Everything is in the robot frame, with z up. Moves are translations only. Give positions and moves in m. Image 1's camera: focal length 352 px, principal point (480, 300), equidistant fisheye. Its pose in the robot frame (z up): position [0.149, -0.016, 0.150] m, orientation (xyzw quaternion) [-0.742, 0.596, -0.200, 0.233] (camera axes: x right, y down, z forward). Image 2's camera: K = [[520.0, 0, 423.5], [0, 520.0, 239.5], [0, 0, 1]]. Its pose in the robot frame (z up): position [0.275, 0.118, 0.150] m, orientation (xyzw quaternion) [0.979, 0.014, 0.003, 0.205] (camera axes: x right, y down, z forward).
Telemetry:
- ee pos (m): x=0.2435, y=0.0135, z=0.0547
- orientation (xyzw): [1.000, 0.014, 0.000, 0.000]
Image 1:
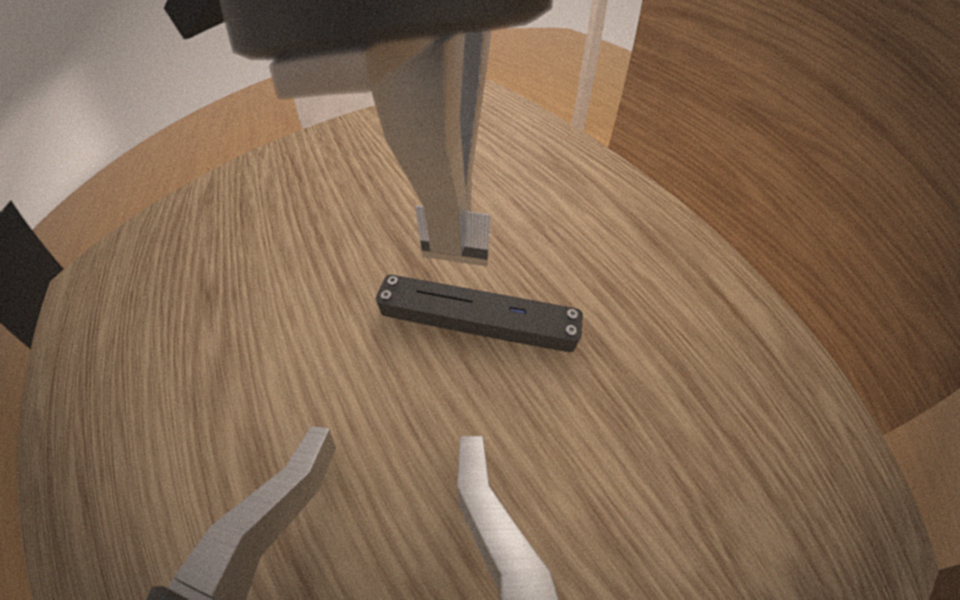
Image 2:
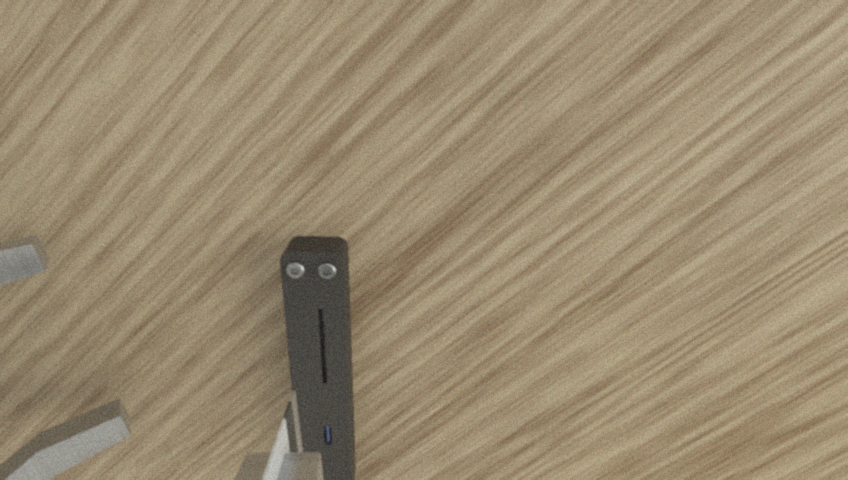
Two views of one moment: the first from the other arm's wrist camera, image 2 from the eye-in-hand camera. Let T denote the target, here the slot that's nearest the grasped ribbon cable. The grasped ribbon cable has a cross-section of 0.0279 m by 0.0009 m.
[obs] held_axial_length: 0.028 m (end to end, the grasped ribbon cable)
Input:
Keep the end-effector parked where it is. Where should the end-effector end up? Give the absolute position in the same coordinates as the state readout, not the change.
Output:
x=0.2435, y=0.0135, z=0.0547

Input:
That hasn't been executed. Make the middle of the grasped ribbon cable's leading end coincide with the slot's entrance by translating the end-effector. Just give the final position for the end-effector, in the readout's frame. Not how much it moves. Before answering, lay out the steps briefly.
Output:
Now at x=0.2435, y=0.0135, z=0.0547
Move by x=0.0016, y=0.0069, z=-0.0290
x: 0.2435 + 0.0016 = 0.2451
y: 0.0135 + 0.0069 = 0.0204
z: 0.0547 - 0.0290 = 0.0257
Answer: x=0.2451, y=0.0204, z=0.0257
